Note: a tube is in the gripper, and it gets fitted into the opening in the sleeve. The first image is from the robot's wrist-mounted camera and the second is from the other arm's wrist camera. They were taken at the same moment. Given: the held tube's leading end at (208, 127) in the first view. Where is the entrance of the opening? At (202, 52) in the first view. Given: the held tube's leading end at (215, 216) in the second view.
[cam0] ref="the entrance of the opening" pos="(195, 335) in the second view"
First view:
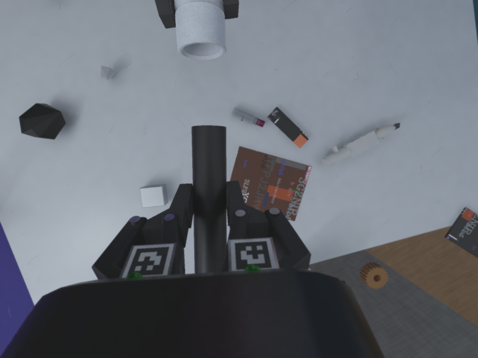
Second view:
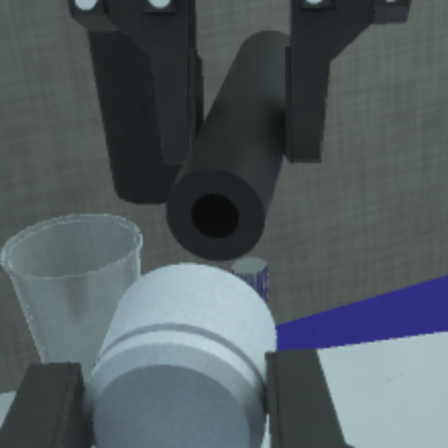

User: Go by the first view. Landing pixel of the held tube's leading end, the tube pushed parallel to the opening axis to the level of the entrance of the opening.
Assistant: (204, 50)
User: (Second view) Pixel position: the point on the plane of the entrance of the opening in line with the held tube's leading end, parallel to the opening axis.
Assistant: (185, 325)
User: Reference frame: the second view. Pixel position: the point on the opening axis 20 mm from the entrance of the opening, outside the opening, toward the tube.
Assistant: (211, 273)
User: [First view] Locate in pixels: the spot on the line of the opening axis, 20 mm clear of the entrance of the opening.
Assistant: (204, 92)
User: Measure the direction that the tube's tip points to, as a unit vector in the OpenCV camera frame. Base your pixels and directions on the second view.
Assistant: [-0.12, 0.59, -0.80]
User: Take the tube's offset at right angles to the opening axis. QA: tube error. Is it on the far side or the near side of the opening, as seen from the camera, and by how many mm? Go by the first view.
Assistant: Near side, 1.9 mm
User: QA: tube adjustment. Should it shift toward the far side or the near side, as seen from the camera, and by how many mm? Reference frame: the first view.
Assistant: Far side, 1.9 mm
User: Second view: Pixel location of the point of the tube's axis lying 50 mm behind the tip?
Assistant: (251, 119)
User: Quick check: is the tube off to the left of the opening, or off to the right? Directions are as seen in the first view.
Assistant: It's off to the right.
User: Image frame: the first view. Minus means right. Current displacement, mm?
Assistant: -1.2 mm
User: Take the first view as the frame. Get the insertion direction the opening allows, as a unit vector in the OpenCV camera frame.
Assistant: [-0.04, -0.99, -0.13]
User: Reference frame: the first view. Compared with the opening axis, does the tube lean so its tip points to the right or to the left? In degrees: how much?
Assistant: right, 3 degrees
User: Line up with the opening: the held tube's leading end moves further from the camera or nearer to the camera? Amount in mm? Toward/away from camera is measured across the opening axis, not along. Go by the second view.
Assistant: further, 1.3 mm
